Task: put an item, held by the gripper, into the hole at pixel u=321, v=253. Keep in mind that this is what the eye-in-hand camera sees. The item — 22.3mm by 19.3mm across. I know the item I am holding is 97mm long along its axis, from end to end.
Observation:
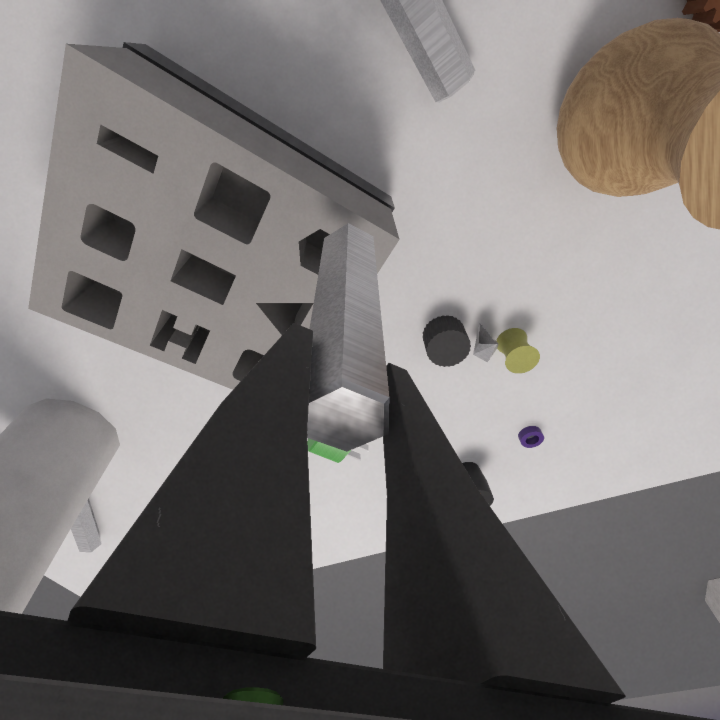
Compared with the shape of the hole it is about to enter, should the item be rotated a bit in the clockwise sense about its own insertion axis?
Yes
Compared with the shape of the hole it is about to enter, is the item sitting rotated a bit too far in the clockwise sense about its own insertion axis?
No
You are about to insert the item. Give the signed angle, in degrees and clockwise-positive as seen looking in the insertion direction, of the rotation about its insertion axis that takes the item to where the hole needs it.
+2°
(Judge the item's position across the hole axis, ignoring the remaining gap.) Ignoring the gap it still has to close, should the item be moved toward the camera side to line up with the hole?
No
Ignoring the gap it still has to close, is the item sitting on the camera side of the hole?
Yes
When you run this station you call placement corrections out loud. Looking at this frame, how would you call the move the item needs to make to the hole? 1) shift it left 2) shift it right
1
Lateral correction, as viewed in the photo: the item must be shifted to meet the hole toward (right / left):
Left
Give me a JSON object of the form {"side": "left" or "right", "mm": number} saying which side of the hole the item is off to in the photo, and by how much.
{"side": "right", "mm": 11.7}
